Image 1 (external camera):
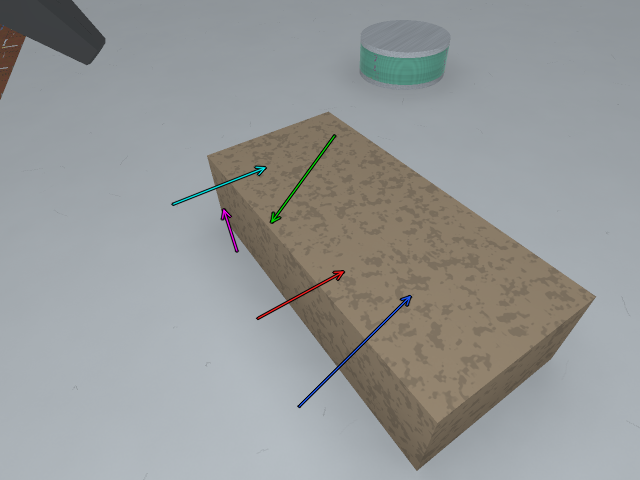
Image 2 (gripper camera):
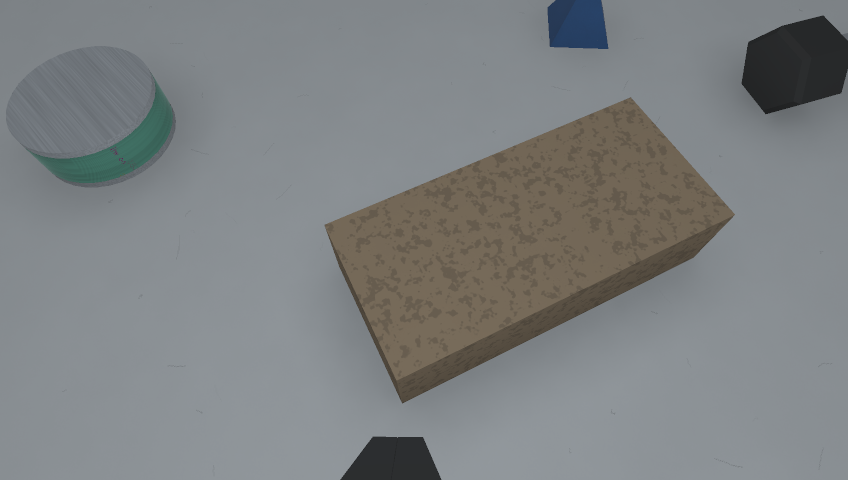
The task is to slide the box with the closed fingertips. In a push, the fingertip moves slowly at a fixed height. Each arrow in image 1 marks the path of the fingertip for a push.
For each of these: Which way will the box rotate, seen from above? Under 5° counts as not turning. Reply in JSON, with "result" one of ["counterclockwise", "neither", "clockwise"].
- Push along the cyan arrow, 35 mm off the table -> {"result": "clockwise"}
